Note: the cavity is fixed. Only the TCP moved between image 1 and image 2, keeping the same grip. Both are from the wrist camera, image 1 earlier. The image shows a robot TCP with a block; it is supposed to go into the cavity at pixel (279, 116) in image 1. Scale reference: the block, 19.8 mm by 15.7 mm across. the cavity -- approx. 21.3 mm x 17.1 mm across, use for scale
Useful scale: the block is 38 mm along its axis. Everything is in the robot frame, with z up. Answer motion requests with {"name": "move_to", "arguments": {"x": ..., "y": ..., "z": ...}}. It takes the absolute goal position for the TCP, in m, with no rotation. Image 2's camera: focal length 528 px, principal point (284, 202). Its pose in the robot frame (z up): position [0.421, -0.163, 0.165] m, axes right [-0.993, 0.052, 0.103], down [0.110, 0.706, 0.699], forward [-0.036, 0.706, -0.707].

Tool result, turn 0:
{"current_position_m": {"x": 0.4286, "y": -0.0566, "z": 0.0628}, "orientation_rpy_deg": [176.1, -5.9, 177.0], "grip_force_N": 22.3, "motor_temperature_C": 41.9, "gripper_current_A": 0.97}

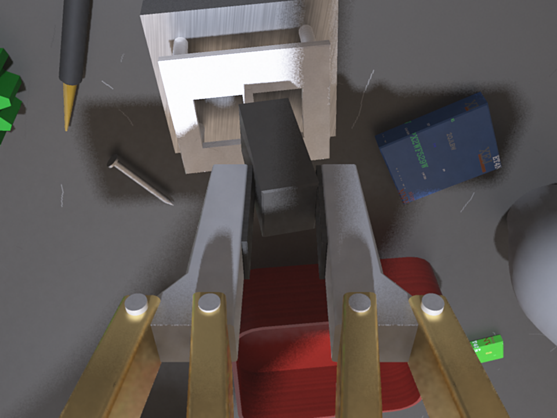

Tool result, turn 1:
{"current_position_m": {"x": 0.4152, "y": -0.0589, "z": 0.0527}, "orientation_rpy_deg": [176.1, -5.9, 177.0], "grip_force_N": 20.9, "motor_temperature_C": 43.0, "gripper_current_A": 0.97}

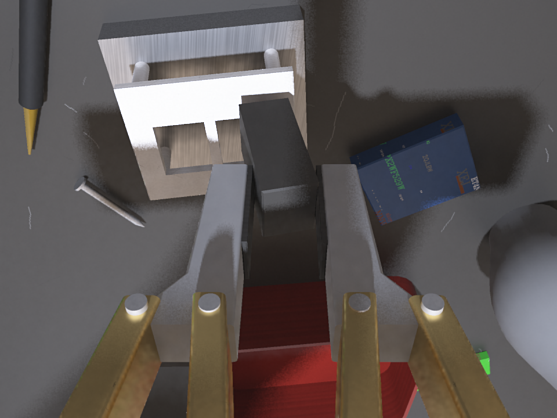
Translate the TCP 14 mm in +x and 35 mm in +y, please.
{"name": "move_to", "arguments": {"x": 0.4292, "y": -0.0239, "z": 0.0527}}
